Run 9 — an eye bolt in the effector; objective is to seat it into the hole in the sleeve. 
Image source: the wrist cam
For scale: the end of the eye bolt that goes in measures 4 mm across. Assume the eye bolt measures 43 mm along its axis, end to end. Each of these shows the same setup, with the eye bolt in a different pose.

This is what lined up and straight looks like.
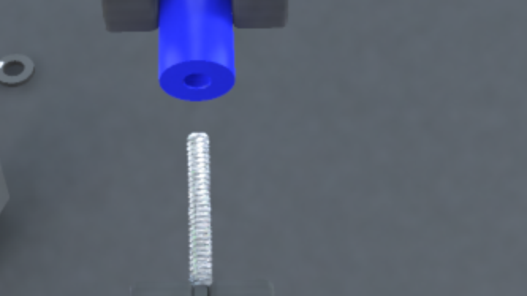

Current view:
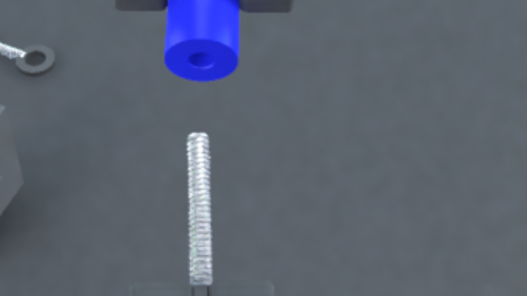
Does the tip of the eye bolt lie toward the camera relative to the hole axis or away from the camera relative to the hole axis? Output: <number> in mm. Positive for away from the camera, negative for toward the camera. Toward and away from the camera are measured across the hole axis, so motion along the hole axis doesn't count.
-1

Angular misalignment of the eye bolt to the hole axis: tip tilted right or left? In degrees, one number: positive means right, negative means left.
-3

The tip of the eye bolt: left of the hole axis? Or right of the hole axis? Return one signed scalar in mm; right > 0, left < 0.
0

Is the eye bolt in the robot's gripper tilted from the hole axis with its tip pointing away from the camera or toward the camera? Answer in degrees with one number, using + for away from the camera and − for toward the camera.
-1

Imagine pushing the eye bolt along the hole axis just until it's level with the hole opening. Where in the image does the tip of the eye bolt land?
[201, 56]

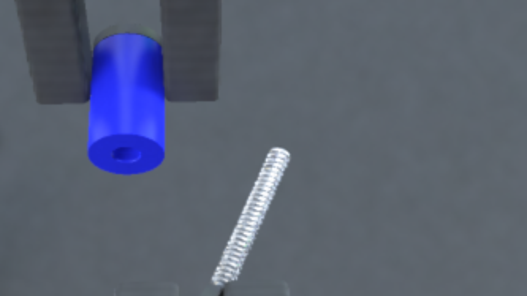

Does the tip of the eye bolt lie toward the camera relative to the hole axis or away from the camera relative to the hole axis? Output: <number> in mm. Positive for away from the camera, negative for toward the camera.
-2

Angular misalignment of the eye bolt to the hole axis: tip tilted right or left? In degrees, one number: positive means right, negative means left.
24

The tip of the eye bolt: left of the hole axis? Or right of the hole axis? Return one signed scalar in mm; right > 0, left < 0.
28

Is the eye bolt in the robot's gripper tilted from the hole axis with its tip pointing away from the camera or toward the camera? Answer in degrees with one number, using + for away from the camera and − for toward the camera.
-1

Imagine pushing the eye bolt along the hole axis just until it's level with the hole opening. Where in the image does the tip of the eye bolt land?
[279, 145]

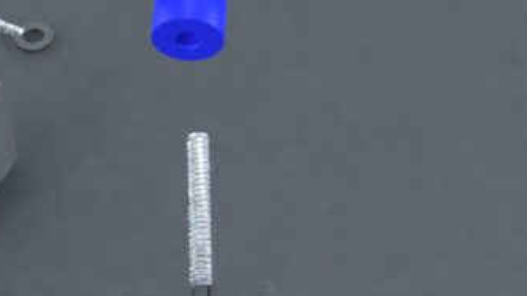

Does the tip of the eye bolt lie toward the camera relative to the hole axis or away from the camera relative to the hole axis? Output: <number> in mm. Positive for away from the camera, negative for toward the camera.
-2

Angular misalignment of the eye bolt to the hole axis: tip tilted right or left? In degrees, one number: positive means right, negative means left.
-4

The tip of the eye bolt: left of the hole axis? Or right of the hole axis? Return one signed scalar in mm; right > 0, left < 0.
3

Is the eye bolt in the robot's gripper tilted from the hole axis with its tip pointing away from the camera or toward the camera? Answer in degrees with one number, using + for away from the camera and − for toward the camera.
0

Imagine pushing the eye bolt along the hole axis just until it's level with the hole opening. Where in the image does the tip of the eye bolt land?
[205, 35]

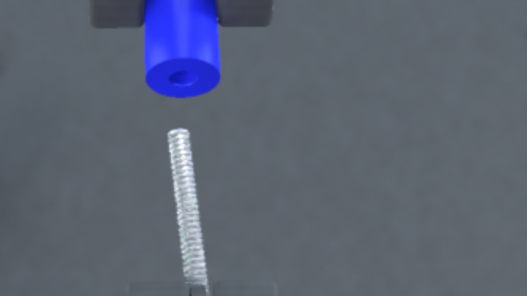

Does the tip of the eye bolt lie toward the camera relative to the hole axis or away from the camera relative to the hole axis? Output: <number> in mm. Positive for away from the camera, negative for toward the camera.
-3

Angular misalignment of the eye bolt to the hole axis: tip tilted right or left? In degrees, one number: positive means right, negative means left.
-5

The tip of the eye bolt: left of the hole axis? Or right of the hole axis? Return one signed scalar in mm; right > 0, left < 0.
-1

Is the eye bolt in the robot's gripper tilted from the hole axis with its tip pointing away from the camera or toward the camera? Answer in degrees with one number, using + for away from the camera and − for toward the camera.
-3

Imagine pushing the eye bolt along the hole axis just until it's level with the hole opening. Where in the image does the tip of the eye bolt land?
[176, 68]

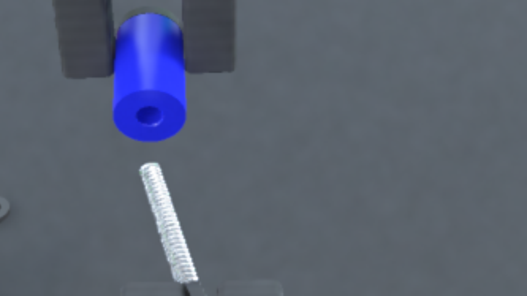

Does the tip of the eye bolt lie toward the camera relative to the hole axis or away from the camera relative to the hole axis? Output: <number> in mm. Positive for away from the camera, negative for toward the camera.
3

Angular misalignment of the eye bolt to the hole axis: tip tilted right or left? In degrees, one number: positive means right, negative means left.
-13

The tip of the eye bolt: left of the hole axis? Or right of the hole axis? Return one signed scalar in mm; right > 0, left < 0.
0

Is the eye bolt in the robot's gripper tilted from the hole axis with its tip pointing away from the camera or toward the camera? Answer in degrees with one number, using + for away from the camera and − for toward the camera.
1

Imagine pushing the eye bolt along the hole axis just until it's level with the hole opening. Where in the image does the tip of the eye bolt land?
[149, 127]

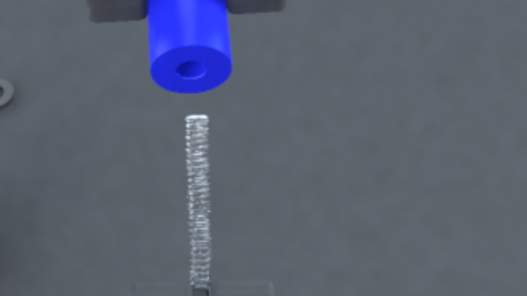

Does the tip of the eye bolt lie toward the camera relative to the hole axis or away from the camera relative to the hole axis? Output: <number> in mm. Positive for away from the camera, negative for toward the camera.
1

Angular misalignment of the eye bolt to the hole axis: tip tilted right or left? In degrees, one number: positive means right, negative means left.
3

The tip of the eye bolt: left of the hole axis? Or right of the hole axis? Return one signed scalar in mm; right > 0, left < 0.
0

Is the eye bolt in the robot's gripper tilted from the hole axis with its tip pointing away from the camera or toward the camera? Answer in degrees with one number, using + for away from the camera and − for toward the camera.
-23

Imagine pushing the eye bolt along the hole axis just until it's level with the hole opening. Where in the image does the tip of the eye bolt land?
[193, 74]

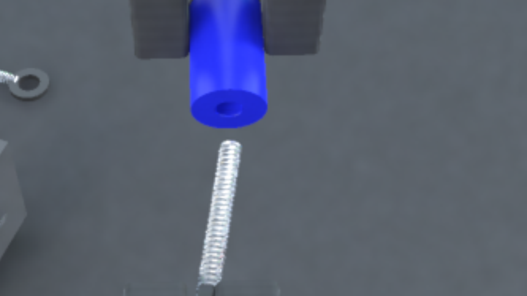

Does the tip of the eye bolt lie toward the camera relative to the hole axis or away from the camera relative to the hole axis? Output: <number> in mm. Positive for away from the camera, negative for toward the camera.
2

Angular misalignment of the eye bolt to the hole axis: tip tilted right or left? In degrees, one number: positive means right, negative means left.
9

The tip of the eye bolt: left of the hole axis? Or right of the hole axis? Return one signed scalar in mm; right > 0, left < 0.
0

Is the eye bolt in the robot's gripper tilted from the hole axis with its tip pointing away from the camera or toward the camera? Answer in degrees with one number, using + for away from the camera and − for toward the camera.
5

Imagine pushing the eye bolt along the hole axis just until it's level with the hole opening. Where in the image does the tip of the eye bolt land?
[229, 113]
